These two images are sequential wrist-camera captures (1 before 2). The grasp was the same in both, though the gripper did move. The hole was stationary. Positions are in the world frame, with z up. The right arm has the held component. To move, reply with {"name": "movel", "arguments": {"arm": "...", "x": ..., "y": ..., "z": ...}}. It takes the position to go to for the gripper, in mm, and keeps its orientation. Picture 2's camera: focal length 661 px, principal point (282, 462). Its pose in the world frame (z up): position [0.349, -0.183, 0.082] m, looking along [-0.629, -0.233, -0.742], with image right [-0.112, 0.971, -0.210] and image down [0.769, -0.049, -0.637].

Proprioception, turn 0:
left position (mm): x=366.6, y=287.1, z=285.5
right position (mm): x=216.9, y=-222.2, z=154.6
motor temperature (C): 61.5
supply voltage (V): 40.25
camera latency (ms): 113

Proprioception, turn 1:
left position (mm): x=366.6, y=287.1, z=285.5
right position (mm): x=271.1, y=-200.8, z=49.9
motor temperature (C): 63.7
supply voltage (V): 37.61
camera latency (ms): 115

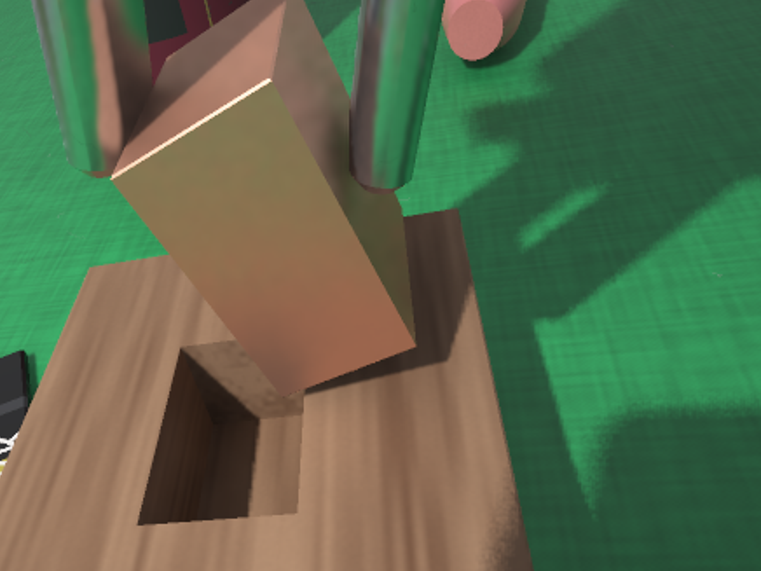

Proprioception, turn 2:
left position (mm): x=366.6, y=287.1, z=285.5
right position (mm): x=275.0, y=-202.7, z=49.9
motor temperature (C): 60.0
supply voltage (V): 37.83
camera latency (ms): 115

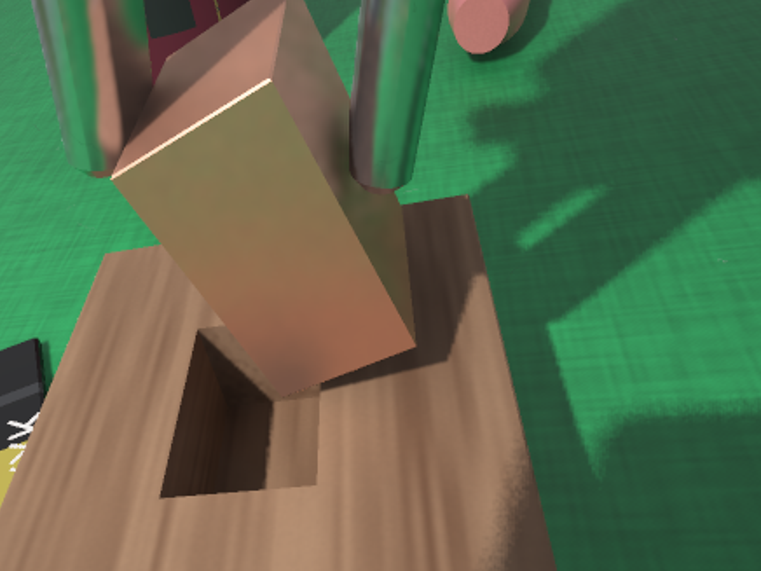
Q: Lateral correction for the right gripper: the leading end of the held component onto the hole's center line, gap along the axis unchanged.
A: {"name": "movel", "arguments": {"arm": "right", "x": 288.9, "y": -215.7, "z": 49.9}}
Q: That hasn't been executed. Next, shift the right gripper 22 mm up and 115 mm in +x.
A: {"name": "movel", "arguments": {"arm": "right", "x": 390.0, "y": -202.7, "z": 71.9}}
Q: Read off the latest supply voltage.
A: 37.83 V
